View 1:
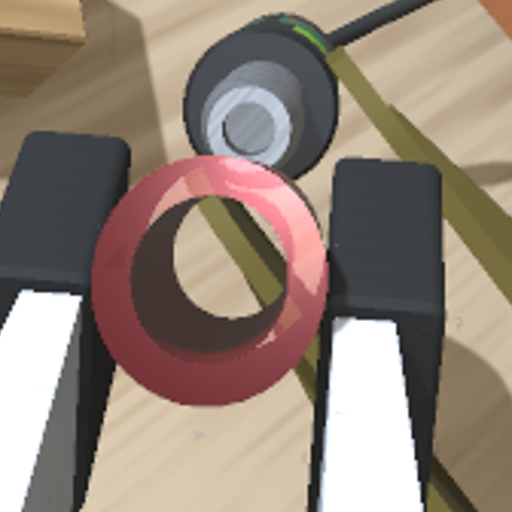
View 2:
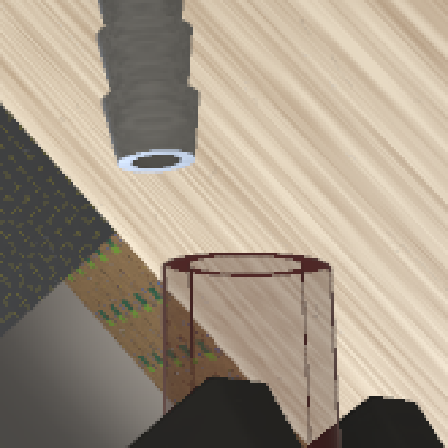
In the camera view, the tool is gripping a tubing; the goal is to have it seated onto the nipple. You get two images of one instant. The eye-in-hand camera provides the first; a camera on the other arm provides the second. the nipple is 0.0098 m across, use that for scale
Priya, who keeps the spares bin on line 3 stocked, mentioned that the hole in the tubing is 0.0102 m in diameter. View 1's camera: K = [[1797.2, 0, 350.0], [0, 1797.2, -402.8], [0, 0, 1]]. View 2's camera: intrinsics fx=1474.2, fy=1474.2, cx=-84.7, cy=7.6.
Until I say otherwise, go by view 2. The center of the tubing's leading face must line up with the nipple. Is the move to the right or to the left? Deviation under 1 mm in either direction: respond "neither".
left
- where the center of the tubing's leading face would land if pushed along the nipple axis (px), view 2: (231, 139)
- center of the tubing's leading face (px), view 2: (245, 264)
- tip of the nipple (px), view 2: (156, 161)

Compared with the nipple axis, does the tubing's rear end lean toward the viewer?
no

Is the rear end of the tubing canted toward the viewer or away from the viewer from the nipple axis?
away
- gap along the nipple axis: 12 mm
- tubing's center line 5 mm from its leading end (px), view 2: (247, 320)
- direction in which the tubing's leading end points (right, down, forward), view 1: [-0.02, 0.30, 0.95]

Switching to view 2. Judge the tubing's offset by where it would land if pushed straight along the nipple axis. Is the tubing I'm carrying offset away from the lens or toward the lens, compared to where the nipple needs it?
It's offset toward the lens.

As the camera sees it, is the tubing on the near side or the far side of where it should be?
the near side
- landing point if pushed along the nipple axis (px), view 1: (241, 233)
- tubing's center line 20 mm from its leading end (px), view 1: (222, 264)
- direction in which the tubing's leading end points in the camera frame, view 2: [0.04, -0.95, 0.31]
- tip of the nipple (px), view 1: (248, 129)
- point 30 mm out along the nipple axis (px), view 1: (230, 161)

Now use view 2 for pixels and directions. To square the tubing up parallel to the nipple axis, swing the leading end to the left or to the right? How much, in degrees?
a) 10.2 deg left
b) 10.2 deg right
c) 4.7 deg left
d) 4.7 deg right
c

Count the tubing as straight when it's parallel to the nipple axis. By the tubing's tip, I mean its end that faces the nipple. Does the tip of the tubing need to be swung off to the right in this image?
No.
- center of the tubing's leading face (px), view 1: (233, 253)
